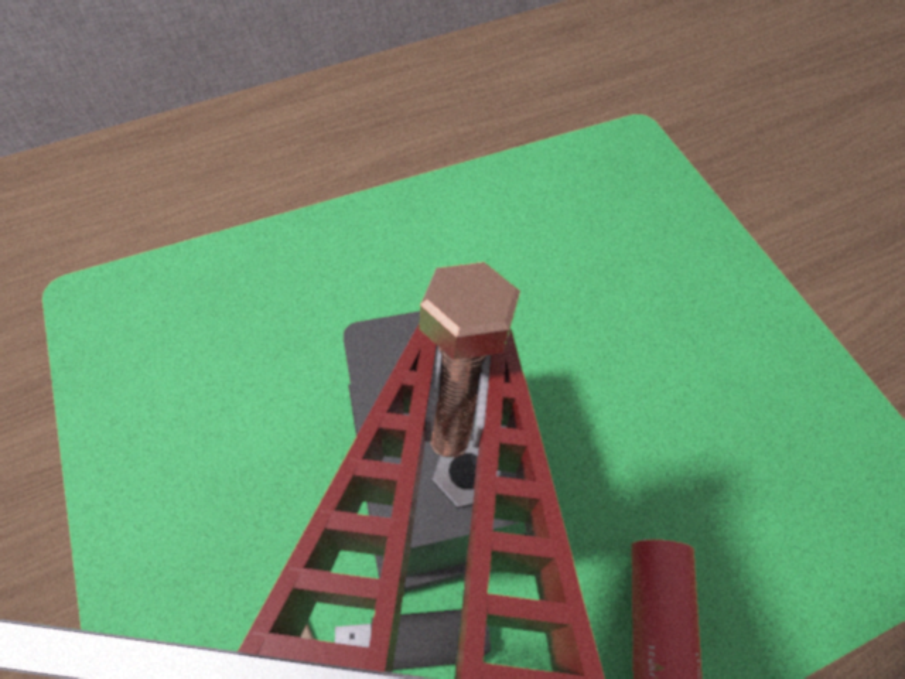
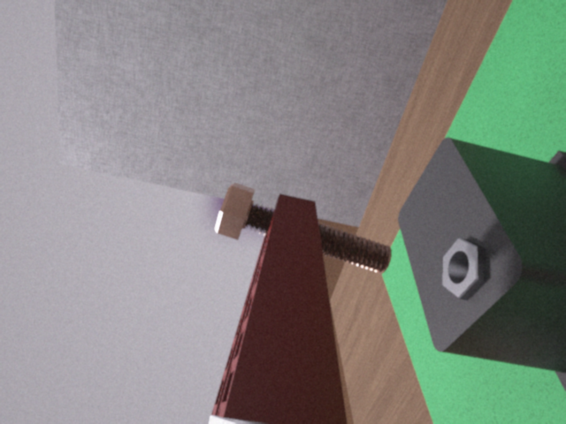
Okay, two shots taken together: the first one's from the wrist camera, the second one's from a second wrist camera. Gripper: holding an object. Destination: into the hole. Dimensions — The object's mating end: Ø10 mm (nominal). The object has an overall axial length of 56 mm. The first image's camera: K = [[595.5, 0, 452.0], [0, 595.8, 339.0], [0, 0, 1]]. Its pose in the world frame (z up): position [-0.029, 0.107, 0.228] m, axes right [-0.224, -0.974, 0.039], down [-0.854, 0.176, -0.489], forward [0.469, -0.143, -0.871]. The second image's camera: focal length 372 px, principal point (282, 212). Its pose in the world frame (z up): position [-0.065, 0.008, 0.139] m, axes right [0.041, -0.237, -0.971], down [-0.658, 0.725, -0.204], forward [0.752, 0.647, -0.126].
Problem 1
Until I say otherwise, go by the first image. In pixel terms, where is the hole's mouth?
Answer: (467, 471)

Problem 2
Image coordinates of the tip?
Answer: (449, 440)

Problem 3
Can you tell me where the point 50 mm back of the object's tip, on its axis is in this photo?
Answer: (468, 314)

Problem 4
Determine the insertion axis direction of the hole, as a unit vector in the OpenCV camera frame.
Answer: [-0.04, 0.49, 0.87]

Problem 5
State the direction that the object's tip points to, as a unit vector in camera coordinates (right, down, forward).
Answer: [-0.07, 0.59, 0.81]

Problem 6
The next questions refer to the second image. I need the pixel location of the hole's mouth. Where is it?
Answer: (458, 267)

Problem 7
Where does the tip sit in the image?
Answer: (385, 260)

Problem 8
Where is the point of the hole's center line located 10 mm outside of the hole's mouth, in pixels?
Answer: (429, 261)

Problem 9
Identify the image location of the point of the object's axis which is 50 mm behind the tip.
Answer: (240, 211)

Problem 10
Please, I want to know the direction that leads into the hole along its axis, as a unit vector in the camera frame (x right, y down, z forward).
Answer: [0.97, 0.20, 0.13]

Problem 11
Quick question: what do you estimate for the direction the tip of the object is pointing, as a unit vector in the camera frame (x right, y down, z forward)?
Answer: [0.94, 0.32, 0.08]

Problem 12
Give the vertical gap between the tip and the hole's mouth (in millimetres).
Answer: 22 mm

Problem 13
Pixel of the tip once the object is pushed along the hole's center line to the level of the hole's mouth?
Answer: (447, 272)

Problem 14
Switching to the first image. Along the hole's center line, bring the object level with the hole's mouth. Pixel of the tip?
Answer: (446, 467)

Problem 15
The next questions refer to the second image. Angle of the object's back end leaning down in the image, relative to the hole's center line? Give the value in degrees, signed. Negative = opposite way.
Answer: -7

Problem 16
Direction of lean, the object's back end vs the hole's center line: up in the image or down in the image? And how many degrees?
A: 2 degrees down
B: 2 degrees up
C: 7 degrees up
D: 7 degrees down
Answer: C

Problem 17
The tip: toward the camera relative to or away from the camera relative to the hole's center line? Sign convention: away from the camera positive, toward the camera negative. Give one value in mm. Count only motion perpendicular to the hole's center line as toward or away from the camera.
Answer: 5

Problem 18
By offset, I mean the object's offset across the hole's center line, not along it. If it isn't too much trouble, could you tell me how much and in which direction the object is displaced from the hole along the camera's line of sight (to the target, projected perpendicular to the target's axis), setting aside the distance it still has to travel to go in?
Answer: 5 mm away from the camera

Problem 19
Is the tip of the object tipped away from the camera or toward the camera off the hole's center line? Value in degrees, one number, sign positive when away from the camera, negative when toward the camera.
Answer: -2

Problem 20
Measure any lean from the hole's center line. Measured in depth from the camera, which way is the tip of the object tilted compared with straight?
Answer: Toward the camera
